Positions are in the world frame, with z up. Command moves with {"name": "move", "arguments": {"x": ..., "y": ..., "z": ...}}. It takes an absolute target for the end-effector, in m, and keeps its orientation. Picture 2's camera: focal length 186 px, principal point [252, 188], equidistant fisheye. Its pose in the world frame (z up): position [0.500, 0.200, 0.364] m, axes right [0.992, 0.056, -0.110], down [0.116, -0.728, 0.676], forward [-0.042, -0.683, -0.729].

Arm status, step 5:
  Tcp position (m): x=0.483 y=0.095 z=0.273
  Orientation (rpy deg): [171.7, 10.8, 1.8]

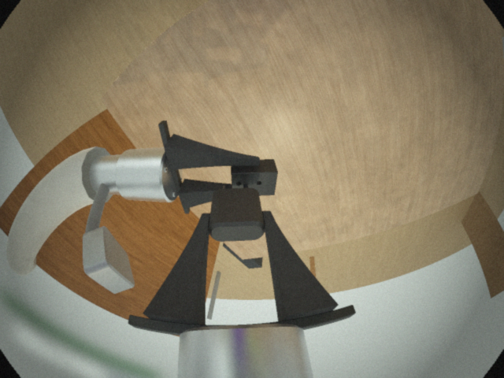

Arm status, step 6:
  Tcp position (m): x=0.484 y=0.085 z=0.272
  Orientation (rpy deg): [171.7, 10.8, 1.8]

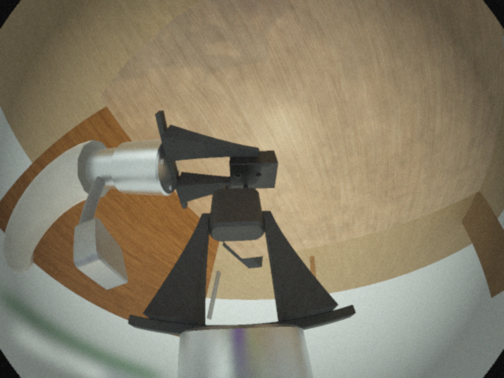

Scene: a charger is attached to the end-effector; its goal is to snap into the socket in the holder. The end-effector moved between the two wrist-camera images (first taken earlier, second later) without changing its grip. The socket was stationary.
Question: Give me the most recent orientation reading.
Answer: [171.7, 10.8, 1.8]
